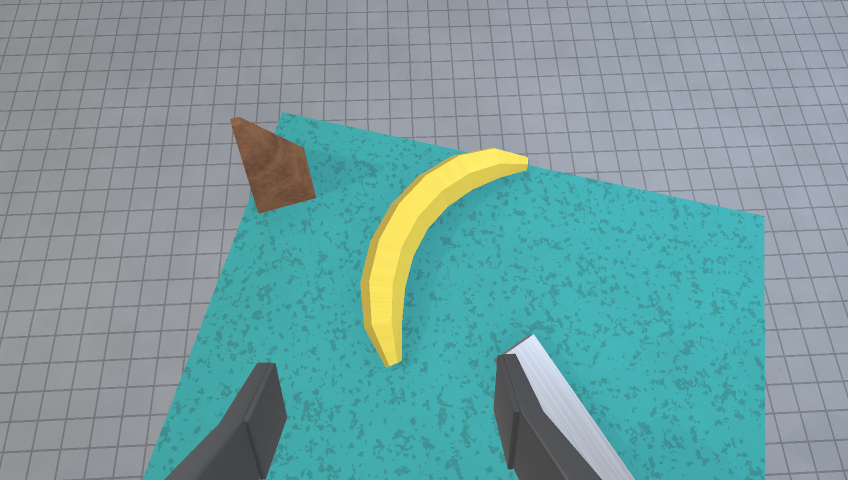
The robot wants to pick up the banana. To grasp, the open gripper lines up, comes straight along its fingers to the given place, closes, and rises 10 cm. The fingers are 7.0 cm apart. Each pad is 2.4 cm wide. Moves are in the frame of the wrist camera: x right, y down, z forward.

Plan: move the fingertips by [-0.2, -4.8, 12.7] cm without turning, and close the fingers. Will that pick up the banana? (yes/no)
no
